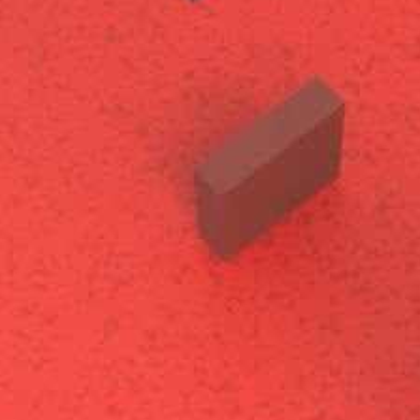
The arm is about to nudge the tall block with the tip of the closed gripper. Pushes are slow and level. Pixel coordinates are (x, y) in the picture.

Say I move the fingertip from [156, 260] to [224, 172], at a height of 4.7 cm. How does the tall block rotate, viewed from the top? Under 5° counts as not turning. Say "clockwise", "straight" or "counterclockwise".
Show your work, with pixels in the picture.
In the picture, it goes mostly up.
The center of mass is at [270, 171]. Projected to the push's height, it's at [270, 155].
The push's line passes left of the center of mass.
Pushing up, left of the center of mass, turns it clockwise.
Answer: clockwise
